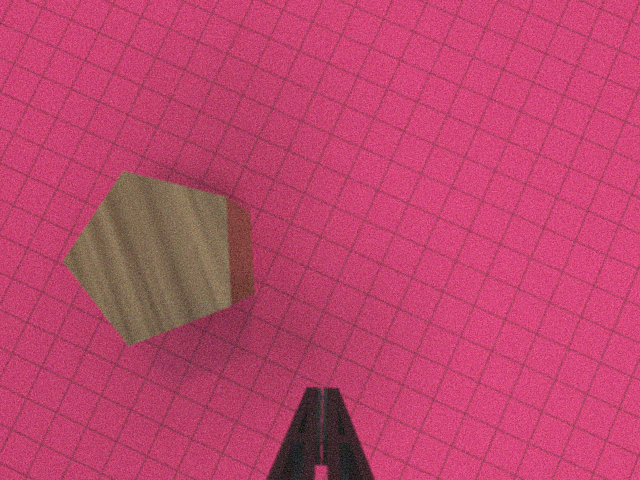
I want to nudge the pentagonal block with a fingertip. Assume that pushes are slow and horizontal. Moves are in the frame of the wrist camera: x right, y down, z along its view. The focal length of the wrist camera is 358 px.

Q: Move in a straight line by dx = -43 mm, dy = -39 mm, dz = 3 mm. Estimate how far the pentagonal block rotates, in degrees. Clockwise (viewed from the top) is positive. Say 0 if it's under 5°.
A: 0
